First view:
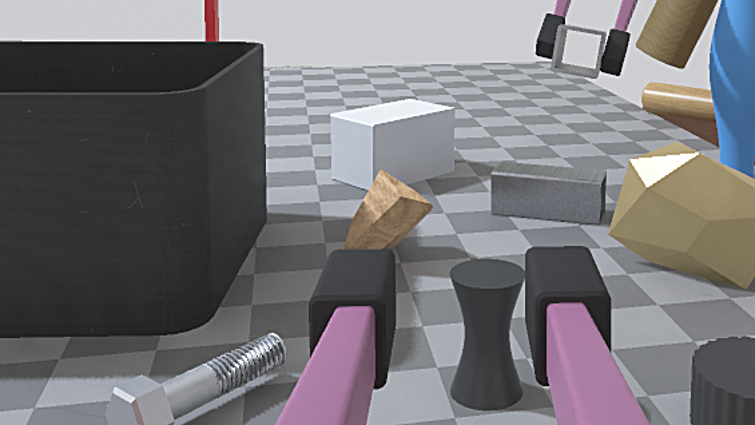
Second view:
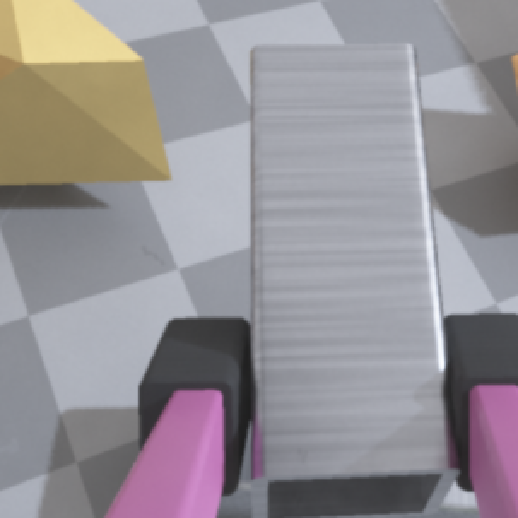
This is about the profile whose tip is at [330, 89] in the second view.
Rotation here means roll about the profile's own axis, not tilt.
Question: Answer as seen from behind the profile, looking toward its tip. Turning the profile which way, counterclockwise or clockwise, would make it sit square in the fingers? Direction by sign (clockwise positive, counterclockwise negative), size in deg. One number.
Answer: -4

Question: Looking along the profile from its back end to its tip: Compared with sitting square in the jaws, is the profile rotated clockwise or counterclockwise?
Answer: Clockwise

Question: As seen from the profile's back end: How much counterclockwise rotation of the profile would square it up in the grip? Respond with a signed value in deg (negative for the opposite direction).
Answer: 4
